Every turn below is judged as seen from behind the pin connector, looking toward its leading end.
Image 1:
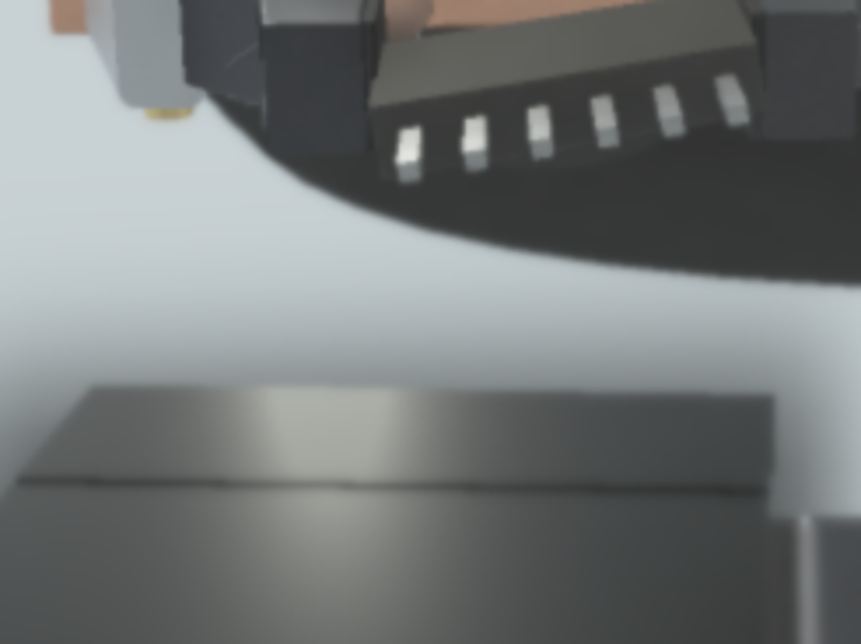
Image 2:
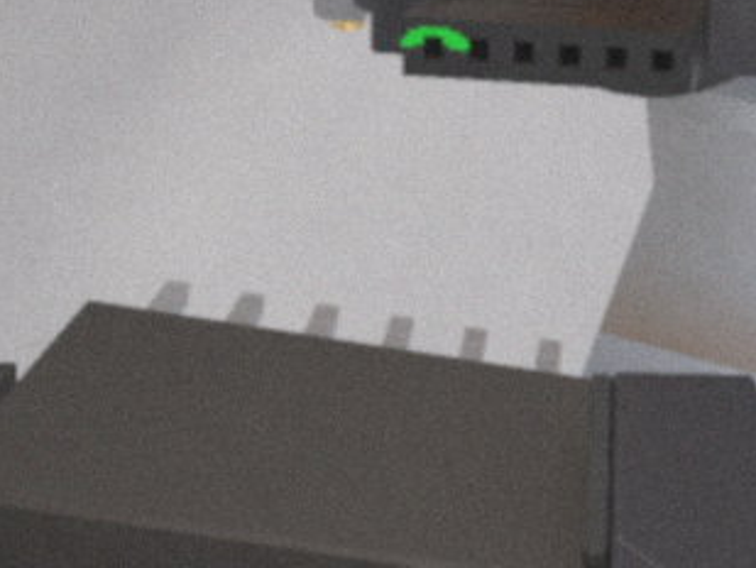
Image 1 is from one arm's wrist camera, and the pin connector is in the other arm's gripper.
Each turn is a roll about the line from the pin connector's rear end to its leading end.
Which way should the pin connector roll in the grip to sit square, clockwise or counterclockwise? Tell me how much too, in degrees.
counterclockwise, 8°
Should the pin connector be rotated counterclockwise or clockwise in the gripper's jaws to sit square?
counterclockwise
